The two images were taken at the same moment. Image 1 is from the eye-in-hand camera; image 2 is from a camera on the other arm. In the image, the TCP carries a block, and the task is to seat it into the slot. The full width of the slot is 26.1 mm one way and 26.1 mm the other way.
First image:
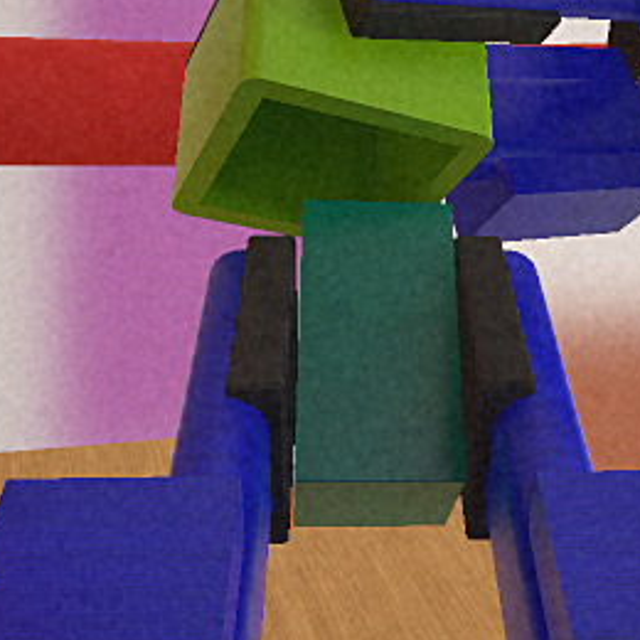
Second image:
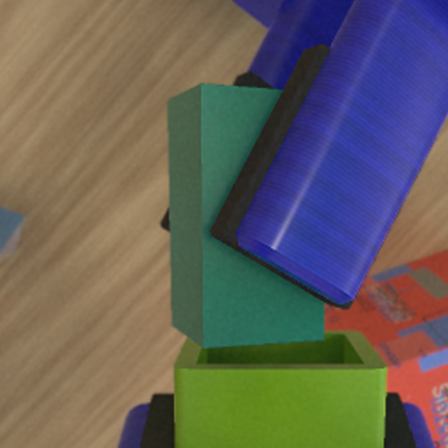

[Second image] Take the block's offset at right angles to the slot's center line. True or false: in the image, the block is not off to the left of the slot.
False
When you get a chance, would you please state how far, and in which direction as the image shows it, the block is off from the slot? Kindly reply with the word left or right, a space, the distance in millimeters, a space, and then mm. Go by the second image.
left 5.6 mm
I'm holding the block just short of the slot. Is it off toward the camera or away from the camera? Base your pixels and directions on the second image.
It's off toward the camera.
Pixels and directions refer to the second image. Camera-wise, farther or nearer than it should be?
Nearer
